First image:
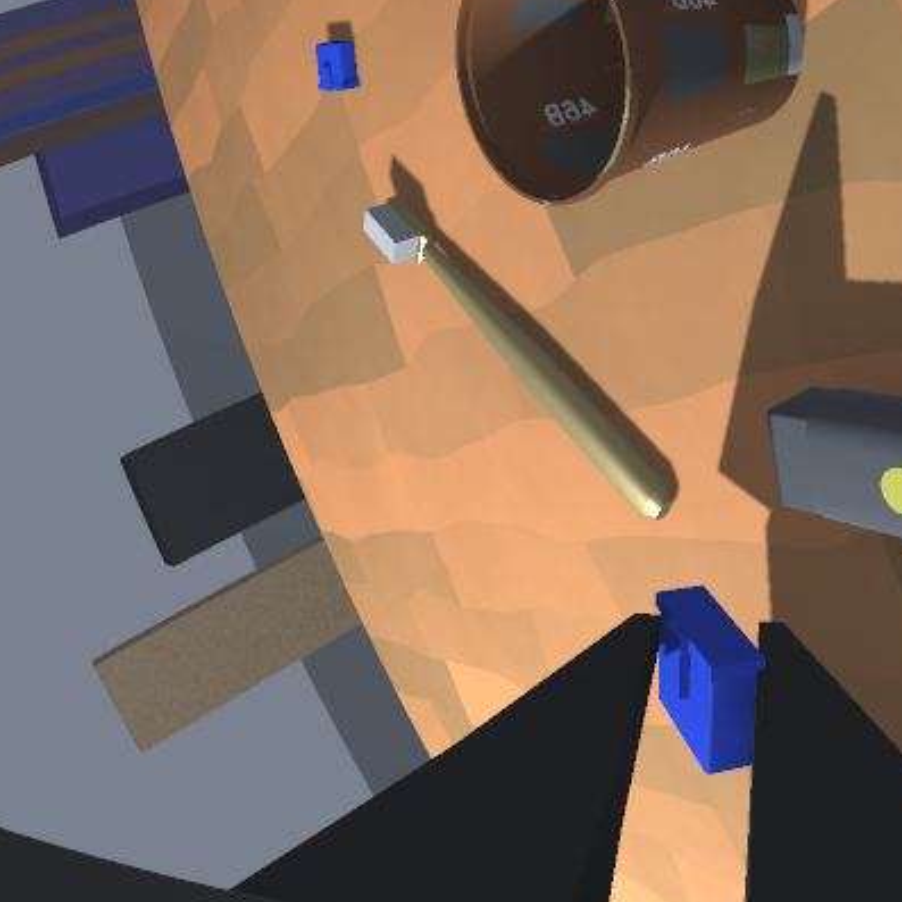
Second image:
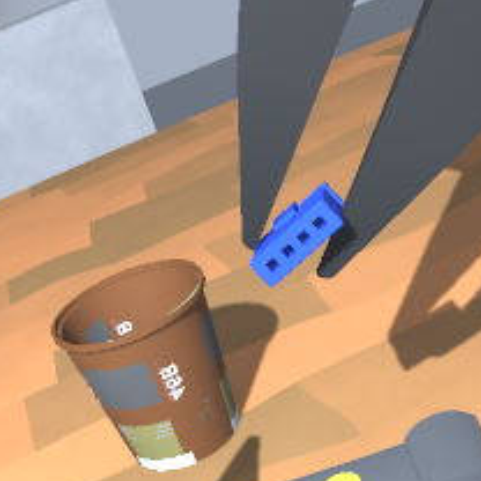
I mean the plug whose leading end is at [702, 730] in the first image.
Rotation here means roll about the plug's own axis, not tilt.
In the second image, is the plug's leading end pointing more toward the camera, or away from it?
toward
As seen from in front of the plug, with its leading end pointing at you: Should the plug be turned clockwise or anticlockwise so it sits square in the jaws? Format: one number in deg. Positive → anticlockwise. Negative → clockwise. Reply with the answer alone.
+25
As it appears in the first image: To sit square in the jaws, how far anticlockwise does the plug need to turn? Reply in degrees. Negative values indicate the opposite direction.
-25
